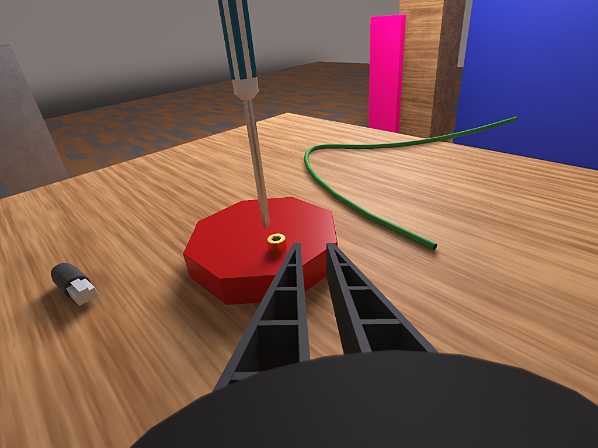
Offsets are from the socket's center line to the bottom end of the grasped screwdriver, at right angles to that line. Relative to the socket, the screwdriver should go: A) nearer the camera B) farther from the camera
A
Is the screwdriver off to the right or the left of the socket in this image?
The left
